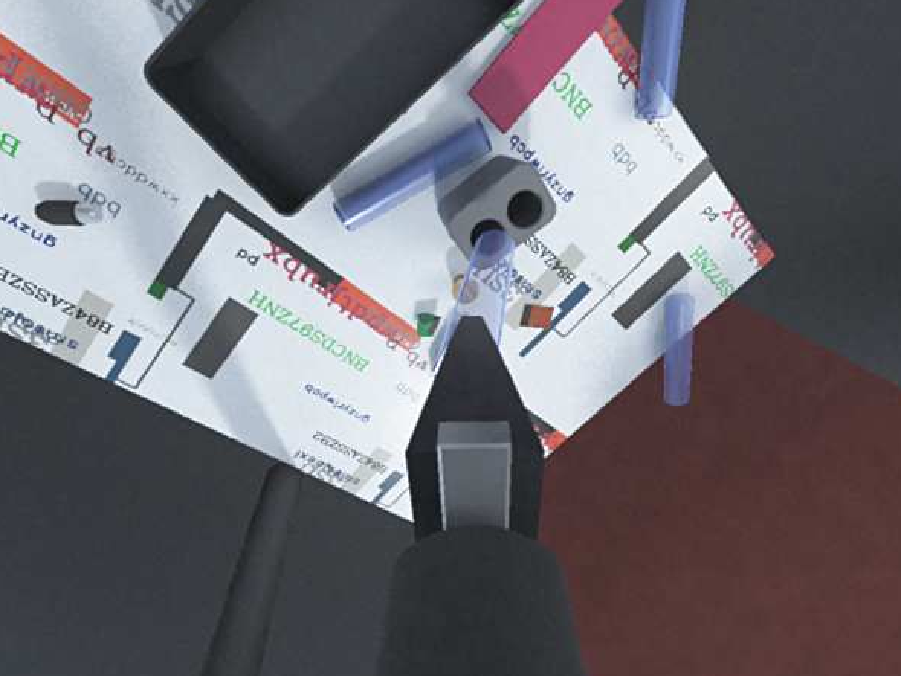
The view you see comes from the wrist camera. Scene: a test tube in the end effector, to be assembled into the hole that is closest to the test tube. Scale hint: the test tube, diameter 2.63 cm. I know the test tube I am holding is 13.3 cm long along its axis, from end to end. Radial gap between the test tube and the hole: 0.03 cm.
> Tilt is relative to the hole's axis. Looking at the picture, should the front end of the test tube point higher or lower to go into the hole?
lower
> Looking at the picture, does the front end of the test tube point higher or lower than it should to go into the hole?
higher
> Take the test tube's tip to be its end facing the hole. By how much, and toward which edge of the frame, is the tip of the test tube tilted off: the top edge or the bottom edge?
8° toward the top edge
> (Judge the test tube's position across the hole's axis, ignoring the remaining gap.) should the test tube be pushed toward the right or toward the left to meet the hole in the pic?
toward the right
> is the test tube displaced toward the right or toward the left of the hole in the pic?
toward the left
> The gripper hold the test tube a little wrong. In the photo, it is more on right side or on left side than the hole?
Left side
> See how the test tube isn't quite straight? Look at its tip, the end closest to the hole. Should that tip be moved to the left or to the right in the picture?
Left
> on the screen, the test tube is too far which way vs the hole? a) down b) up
b
